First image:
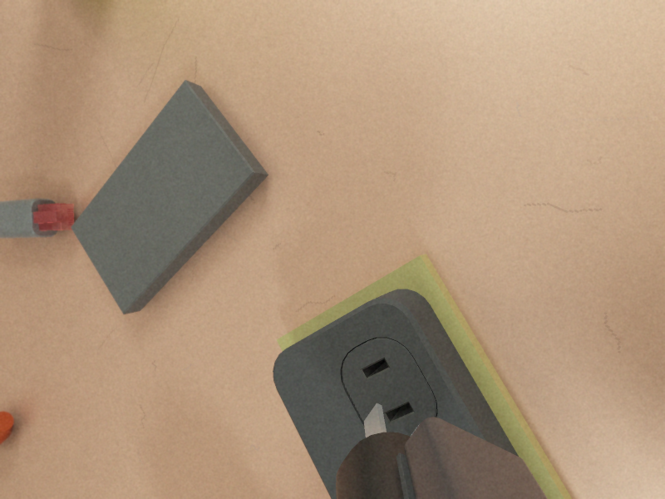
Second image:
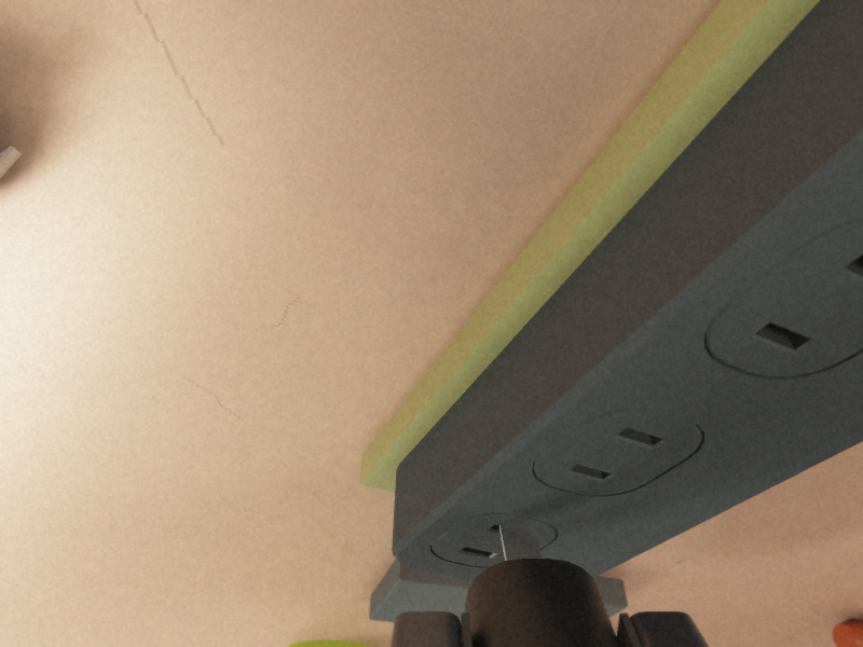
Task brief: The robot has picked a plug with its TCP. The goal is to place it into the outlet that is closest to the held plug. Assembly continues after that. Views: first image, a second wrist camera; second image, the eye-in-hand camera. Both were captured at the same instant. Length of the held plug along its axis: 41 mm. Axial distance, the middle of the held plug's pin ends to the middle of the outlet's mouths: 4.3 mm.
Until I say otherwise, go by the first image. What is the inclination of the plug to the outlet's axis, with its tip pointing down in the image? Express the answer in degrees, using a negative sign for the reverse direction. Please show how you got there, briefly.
Tip at (394, 422)
10 mm back along its center line: (399, 451)
If it were straight, that would be at (382, 439)
The difference has a component of 11.6 px down in the image
At about 4.19 px/mm, that's 11.6 / 4.19 = 2.8 mm
Its tail end leans asin(2.8 / 10) = 16° that way, so its tip points up in the image
Answer: -16
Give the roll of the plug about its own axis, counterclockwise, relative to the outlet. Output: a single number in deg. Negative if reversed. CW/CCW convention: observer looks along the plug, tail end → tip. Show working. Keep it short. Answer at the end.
Across its tip, its midline runs from (370, 411) to (417, 433)
Matched to the outlet, that would run from (378, 403) to (408, 441)
So it's rolled about 26° counterclockwise
Answer: +26
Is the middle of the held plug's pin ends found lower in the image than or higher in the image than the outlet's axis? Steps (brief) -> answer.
Tip at (394, 422), outlet at (386, 390)
Gap along the axis ≈ 4.3 mm
Pushed straight in, it lands at (398, 416)
Its miss has a component of 23.5 px down in the image
Scale that way ≈ 3.73 px/mm
Offset = 23.5 / 3.73 = 6.3 mm
Answer: Lower
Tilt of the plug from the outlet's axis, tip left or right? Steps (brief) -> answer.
Tip at (394, 422)
10 mm back along its center line: (399, 451)
If it were straight, that would be at (382, 439)
The difference has a component of 16.7 px right
At about 4.22 px/mm, that's 16.7 / 4.22 = 4.0 mm
Its tail end leans asin(4.0 / 10) = 24° that way, so its tip points left
Answer: Left
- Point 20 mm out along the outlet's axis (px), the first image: (360, 419)
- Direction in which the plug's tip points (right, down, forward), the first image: [0.00, -0.32, 0.95]
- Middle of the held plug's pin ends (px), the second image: (514, 552)
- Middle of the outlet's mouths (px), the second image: (492, 542)
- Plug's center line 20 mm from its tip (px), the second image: (531, 635)
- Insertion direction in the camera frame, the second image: [0.02, -0.74, 0.68]
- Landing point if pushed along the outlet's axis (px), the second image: (512, 530)
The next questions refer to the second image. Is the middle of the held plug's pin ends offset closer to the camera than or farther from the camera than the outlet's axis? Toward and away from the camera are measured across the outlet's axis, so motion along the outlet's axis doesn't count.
Closer
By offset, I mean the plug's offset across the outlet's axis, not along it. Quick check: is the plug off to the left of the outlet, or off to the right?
It's off to the right.
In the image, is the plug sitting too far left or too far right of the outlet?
Right
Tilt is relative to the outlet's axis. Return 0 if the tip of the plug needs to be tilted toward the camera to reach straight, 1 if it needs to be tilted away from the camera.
0
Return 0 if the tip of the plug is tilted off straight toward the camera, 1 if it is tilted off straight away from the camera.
1
